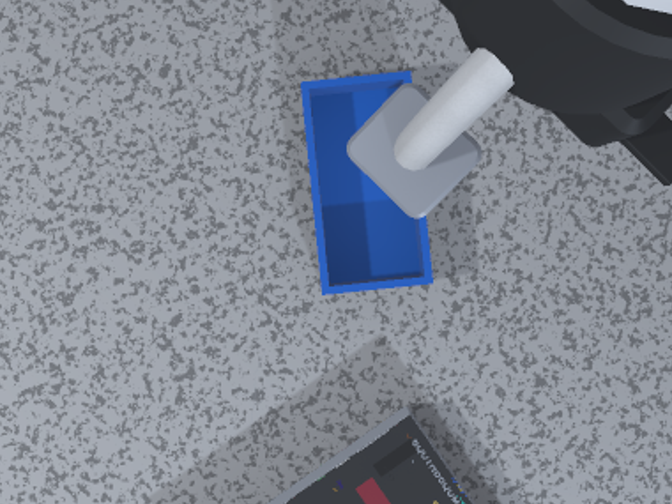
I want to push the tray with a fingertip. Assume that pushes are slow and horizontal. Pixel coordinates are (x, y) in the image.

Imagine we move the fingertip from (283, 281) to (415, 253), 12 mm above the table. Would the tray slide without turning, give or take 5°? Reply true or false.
false

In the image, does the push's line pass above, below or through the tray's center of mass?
Below it

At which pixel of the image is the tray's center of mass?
(365, 184)
